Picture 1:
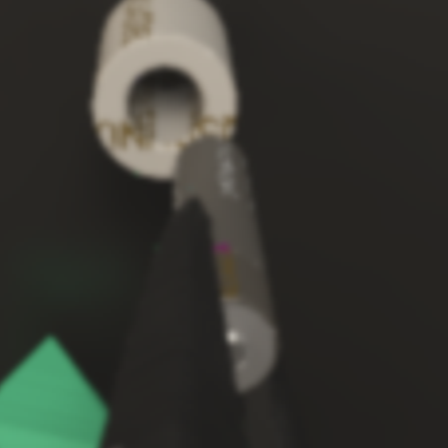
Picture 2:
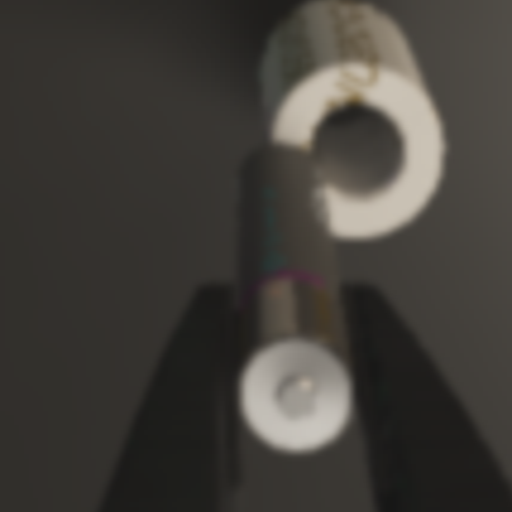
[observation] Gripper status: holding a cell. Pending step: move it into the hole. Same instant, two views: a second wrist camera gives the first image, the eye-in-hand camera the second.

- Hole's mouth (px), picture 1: (165, 107)
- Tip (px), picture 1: (209, 170)
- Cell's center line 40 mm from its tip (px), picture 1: (225, 303)
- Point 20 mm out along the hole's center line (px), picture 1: (165, 155)
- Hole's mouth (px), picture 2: (355, 151)
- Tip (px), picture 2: (280, 184)
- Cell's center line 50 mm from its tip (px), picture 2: (296, 394)
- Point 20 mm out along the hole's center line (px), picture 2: (371, 215)
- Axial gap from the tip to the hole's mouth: 5.5 mm
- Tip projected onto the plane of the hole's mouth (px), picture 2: (278, 167)
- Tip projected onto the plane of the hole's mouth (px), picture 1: (208, 156)
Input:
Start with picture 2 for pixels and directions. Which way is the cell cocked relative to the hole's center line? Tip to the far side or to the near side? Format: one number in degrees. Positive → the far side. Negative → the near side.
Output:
0
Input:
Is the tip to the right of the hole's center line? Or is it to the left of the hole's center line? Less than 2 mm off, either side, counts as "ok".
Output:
Left
